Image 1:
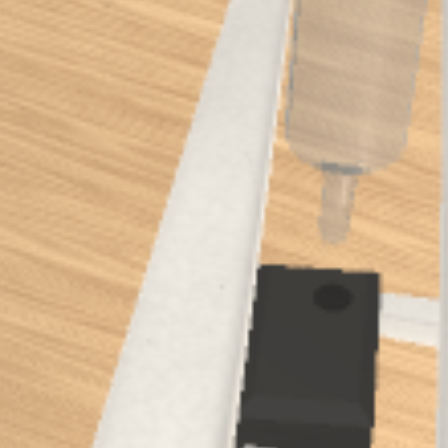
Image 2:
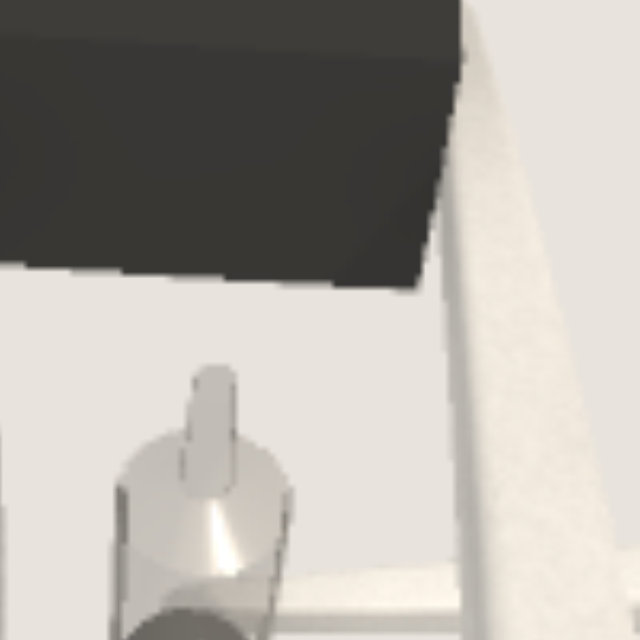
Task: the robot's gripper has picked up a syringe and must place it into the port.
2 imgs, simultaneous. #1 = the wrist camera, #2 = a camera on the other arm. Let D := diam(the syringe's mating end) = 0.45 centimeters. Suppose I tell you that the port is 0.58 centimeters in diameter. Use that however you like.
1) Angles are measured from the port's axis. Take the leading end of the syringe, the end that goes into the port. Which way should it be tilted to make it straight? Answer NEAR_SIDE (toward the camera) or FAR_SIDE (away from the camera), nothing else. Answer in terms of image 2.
NEAR_SIDE

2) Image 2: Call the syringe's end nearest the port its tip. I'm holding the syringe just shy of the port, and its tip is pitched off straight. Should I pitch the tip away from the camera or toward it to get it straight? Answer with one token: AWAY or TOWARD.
TOWARD

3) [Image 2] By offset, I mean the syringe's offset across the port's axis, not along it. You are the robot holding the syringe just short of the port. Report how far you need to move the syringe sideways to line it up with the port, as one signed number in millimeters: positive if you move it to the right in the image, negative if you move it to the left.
-9.1 mm
